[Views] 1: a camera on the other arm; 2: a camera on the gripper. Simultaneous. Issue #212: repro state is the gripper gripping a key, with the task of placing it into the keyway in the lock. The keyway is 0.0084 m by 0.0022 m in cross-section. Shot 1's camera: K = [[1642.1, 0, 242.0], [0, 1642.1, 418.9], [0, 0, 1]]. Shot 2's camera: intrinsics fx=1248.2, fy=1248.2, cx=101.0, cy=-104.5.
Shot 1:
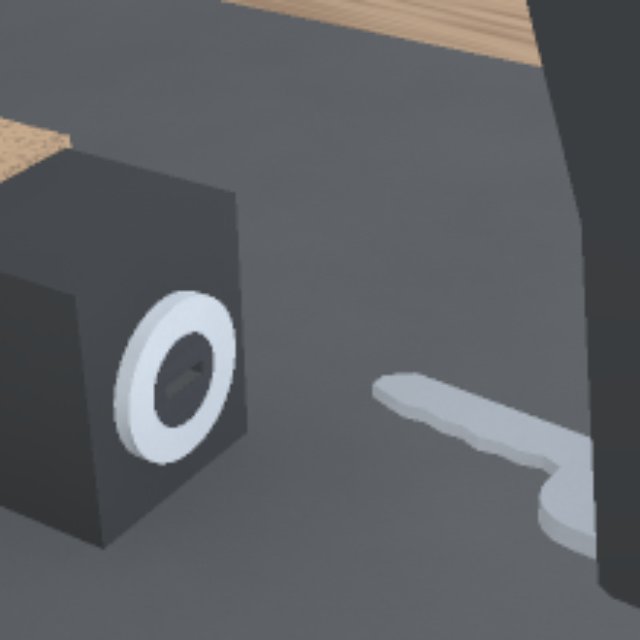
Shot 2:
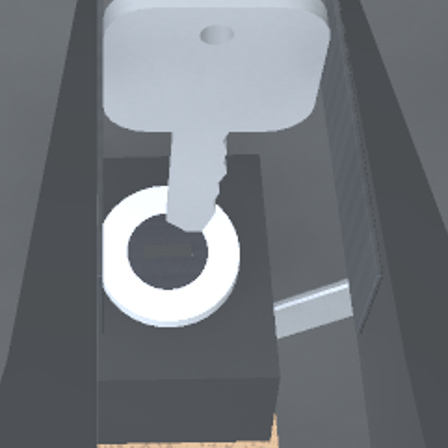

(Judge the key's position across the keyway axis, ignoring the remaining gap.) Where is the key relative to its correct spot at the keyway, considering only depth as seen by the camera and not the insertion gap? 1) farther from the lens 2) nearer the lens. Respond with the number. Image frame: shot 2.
2

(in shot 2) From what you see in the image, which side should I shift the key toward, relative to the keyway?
The left

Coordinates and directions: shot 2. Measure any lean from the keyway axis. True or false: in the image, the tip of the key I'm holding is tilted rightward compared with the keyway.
False
